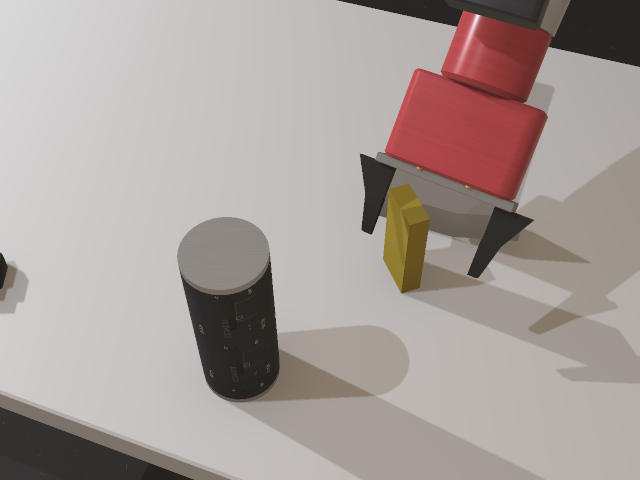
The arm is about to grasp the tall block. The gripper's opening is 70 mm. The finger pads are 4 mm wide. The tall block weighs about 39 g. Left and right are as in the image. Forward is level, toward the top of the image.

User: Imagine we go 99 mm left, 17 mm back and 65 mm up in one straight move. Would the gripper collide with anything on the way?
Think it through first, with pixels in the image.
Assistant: Path of the gripper's tip: (418, 254) to (262, 210)
Height above the table: 75 mm to 140 mm
Nothing is in the way.
Answer: No.
